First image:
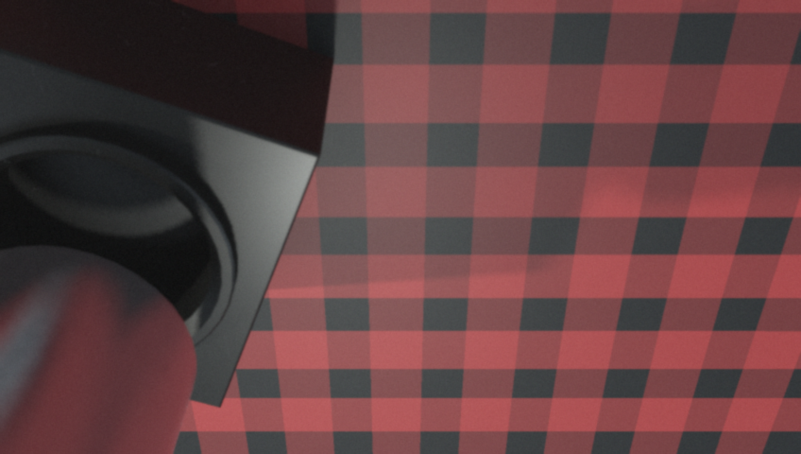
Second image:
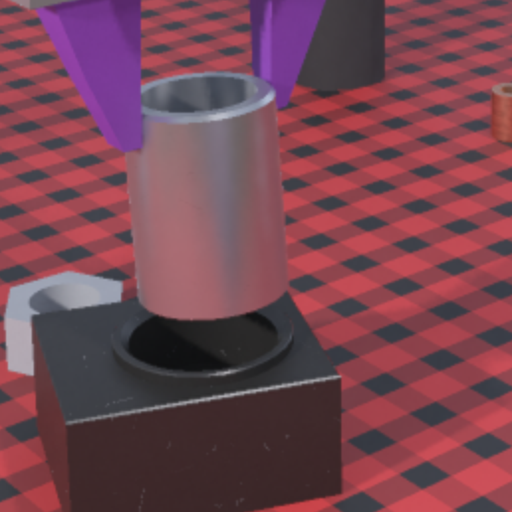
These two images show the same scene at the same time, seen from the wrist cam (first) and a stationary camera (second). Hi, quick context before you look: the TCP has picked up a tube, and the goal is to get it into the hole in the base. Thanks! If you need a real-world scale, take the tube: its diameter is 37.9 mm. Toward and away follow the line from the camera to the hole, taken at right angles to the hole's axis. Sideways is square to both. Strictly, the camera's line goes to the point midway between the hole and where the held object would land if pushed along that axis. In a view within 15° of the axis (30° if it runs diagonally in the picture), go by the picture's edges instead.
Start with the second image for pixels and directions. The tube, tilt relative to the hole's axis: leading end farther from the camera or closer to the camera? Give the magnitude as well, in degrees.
Closer, 3 degrees

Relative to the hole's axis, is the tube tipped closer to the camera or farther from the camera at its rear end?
Farther

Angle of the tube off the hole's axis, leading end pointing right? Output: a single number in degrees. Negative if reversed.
3

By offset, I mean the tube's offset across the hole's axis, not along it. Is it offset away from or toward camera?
Toward

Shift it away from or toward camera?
Away

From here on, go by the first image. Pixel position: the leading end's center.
(67, 353)

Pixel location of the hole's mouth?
(87, 264)

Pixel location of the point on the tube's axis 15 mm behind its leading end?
(29, 426)

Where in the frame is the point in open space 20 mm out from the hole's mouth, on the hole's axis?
(45, 354)

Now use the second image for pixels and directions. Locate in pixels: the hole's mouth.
(203, 331)

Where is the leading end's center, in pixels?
(214, 287)

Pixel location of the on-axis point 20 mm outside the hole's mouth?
(201, 260)

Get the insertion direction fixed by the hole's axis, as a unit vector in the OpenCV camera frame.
[-0.02, 0.96, 0.28]

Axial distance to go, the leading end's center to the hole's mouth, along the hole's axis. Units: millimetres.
14.3 mm

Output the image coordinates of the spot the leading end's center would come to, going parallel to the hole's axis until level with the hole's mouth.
(215, 338)

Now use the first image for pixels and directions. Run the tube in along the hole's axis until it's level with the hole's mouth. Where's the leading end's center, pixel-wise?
(95, 290)

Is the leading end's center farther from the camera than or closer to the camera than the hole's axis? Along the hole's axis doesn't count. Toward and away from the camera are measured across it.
Farther

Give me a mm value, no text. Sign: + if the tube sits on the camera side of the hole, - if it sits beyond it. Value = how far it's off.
-4.6
